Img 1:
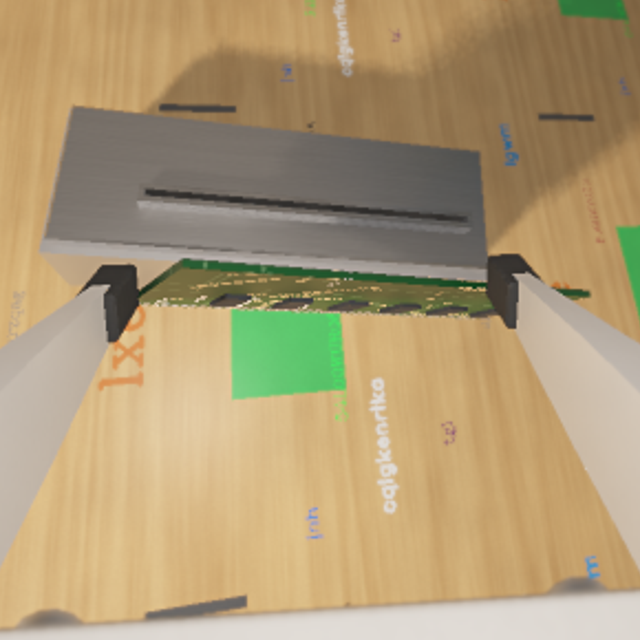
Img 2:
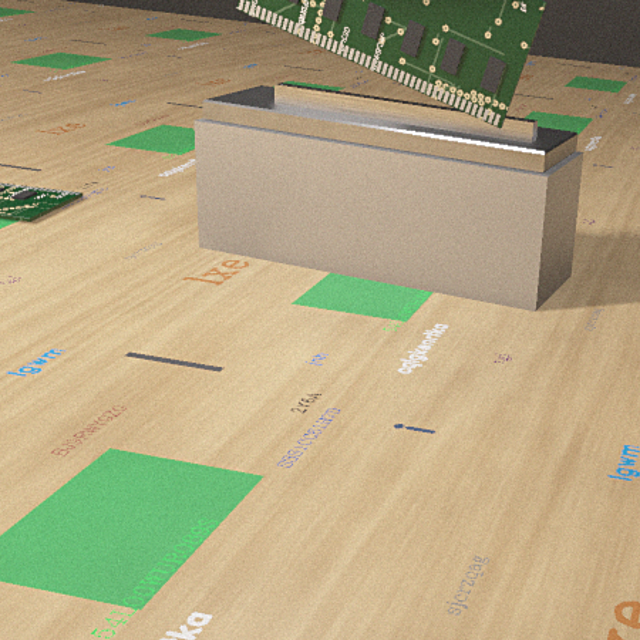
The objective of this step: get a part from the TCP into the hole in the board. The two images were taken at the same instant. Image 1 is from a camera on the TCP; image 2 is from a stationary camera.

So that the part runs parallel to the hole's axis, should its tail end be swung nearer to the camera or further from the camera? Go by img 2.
further

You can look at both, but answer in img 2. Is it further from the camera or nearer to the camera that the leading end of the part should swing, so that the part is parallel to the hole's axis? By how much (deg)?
7 deg nearer

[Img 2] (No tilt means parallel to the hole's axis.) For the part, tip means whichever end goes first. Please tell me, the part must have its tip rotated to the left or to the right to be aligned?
To the right.

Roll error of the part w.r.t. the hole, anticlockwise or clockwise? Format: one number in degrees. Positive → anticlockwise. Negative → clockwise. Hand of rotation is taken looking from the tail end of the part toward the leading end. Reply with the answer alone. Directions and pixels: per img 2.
3

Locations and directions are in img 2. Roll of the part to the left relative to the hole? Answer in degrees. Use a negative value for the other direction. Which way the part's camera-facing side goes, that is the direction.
-3

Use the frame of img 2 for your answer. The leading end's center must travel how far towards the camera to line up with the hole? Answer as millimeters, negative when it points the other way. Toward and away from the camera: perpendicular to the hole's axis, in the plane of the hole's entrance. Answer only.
-29.6

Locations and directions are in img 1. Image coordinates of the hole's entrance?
[315, 206]

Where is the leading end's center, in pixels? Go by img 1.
[327, 310]

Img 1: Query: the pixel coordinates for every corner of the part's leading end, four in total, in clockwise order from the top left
[140, 298], [467, 313], [468, 319], [140, 305]

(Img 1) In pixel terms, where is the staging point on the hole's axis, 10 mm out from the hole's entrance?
[321, 195]

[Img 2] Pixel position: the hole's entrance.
[402, 102]

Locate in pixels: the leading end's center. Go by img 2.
[368, 68]

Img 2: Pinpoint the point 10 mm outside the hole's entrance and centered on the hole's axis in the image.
[403, 73]

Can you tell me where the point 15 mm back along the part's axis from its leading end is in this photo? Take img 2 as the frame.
[381, 23]

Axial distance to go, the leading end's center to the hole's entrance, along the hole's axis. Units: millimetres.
15.5 mm

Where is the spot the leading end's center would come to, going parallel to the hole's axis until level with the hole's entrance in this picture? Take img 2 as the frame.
[367, 116]

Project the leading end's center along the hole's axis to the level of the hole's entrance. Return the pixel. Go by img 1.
[316, 318]

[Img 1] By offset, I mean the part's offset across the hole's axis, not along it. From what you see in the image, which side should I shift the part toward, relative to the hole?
The left

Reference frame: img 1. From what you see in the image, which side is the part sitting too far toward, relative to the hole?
The right
